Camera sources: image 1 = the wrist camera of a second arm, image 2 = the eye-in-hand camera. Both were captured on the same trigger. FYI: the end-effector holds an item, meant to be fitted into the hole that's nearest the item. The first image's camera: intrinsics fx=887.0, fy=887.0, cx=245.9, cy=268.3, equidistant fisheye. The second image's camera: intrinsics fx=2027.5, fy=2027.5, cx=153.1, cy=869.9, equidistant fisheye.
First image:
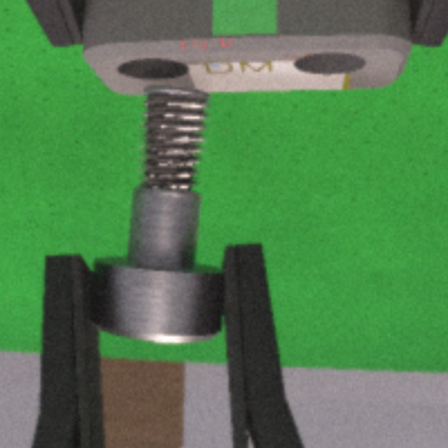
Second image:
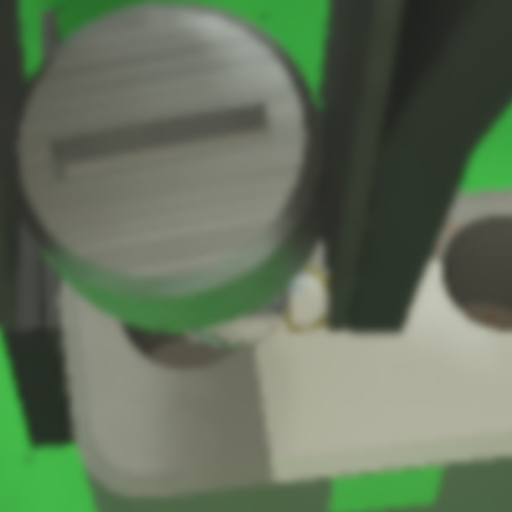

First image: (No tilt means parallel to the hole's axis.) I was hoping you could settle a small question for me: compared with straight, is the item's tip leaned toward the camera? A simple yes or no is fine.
Yes
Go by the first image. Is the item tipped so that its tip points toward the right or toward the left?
Its tip points toward the right.
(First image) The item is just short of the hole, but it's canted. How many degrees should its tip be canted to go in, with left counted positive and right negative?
+5°
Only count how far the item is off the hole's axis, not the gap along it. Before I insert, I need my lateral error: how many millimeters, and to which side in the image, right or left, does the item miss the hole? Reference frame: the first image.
4 mm, right
